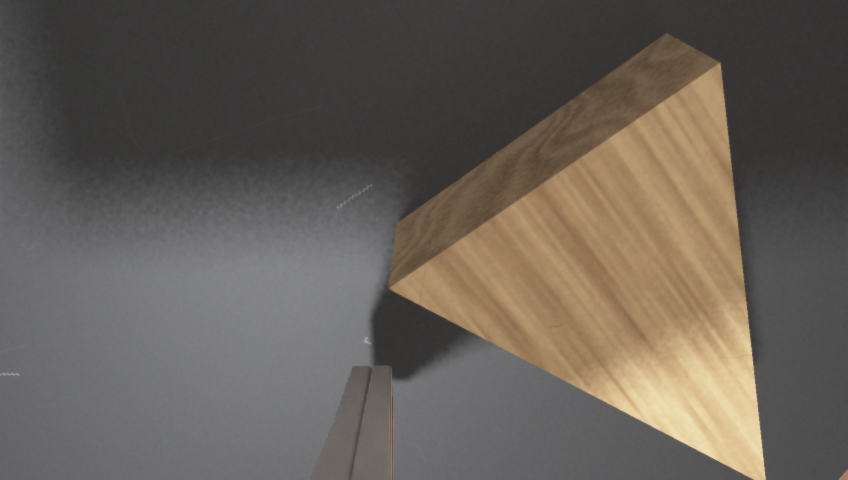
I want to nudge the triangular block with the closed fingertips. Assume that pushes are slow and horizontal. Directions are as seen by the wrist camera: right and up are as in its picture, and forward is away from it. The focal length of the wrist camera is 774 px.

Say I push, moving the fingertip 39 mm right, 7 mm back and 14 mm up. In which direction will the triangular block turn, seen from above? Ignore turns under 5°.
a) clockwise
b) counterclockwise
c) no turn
b

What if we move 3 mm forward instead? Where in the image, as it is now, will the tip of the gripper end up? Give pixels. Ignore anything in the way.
(375, 389)
